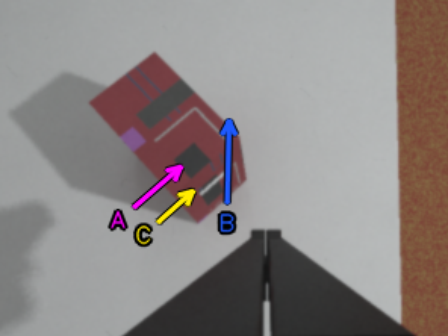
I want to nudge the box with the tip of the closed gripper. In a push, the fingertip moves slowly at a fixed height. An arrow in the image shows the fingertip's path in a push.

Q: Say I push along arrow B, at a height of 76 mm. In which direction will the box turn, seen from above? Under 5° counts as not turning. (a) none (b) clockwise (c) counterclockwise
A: c
